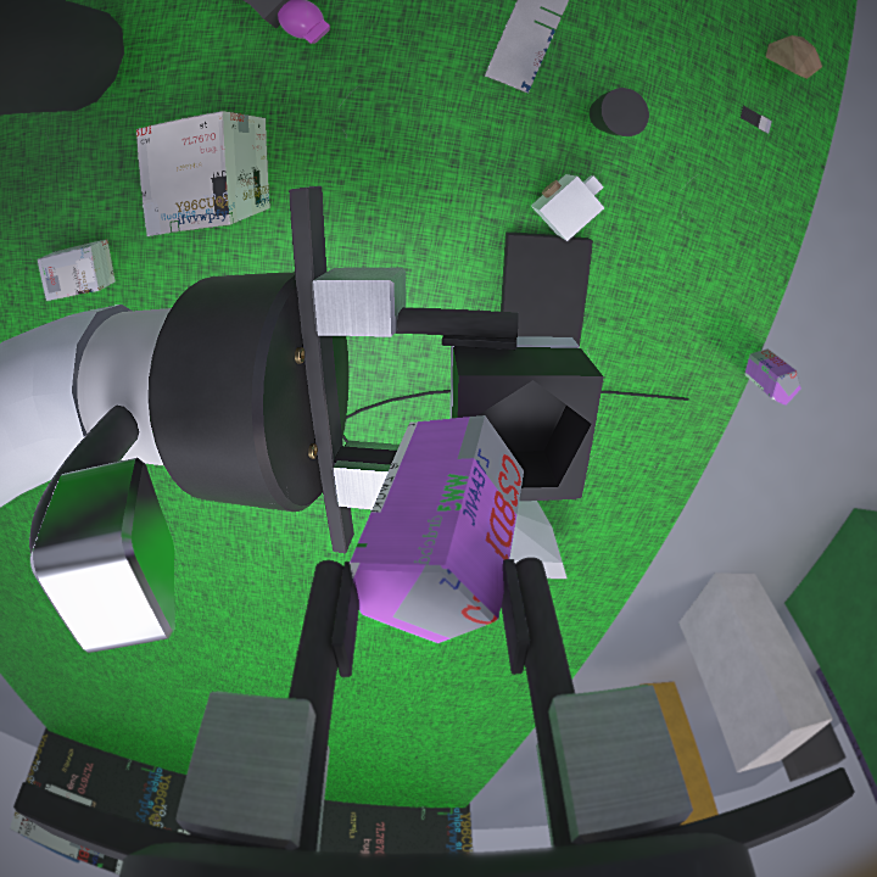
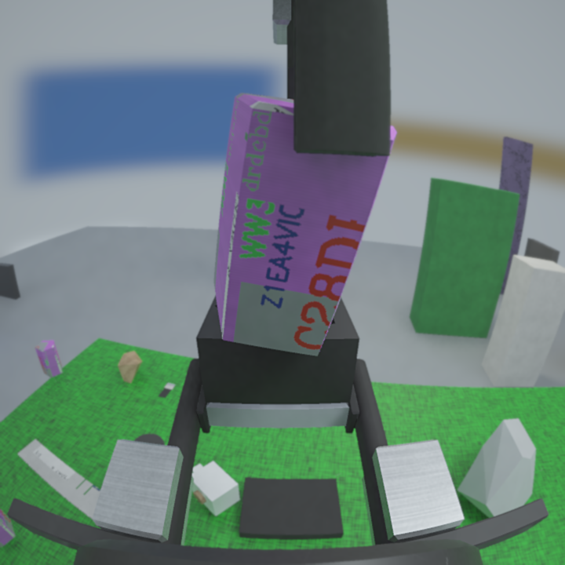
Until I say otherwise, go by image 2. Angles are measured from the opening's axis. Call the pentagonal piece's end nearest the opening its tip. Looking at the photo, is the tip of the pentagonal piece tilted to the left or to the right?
To the left.

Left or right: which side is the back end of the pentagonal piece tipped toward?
Right

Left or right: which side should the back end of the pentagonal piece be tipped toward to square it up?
Left

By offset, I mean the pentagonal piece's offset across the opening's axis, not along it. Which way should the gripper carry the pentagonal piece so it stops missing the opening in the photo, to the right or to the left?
It should carry it to the right.

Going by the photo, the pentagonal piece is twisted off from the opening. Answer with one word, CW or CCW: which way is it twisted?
CW

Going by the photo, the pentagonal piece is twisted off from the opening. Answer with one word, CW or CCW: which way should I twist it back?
CCW

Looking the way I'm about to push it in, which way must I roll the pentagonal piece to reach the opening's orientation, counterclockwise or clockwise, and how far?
Counterclockwise, 20°.

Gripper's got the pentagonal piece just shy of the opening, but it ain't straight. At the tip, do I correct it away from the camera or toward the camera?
Toward

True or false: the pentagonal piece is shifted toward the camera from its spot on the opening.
True

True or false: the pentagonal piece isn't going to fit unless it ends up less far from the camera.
False
